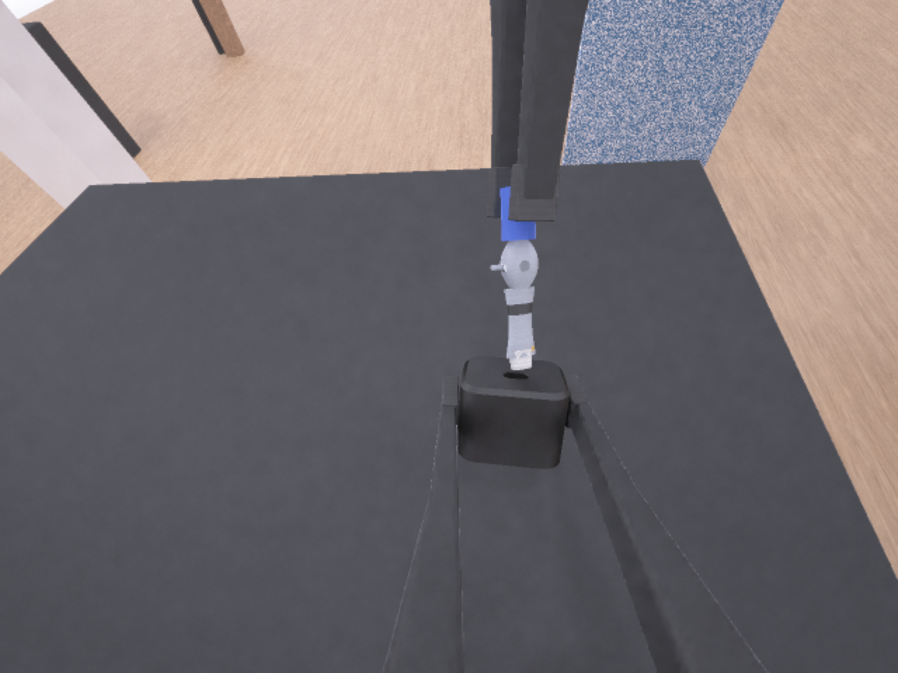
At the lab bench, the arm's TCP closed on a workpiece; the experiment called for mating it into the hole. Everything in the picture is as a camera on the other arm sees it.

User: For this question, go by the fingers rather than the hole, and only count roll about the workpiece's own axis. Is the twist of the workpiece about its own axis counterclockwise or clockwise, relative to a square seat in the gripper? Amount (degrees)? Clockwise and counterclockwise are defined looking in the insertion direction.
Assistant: Can't tell exactly from this view: somewhere between 6° clockwise and 23° counterclockwise. I'd look again from closer, or from another side.
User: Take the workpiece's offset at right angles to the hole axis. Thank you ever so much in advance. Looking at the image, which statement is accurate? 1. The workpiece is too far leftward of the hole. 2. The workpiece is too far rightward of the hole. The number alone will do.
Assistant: 2
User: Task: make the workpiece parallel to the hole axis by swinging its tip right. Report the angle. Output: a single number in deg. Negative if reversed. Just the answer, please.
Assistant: -6
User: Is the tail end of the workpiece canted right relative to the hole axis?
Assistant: No
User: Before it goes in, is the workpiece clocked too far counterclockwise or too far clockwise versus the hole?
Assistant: counterclockwise
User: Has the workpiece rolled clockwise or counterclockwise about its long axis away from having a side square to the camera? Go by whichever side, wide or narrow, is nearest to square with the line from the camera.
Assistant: Counterclockwise
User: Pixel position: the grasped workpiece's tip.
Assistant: (521,367)
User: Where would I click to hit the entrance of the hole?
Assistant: (515,375)
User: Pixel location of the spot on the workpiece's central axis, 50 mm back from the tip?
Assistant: (518,248)
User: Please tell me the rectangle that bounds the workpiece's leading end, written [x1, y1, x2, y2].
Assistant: [511, 364, 531, 370]
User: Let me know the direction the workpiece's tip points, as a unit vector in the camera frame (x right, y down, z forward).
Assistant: [0.07, 0.96, 0.26]
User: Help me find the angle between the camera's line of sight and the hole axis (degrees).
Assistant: 65°
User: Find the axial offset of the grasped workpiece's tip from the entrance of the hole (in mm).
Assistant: 4.0 mm
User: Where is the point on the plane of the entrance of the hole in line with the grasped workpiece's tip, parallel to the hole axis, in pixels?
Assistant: (520,375)
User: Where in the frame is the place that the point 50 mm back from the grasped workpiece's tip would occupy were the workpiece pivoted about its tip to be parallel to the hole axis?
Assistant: (532,248)
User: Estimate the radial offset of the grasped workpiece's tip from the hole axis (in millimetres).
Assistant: 1.9 mm
